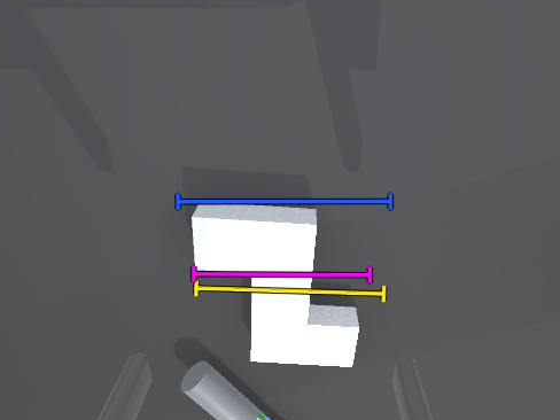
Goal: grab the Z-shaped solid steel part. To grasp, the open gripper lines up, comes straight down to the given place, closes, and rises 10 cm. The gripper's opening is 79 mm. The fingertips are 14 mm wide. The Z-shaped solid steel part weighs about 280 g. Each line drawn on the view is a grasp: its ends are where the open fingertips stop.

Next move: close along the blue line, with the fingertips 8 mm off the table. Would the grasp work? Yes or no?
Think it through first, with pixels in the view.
Open fingertips: [178, 201] and [390, 201]
Way in: clear.
The fingers overlap it by 5 mm from their tips.
They meet a corner or a slope.
That's too steep for friction to hold.
Answer: No
